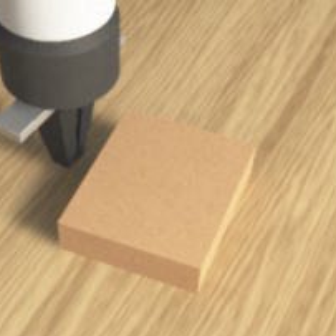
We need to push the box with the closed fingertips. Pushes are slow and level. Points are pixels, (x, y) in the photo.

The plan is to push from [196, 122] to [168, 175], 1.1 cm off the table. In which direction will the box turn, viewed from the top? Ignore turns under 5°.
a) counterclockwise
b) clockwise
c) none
c

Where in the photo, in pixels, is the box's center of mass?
[160, 195]
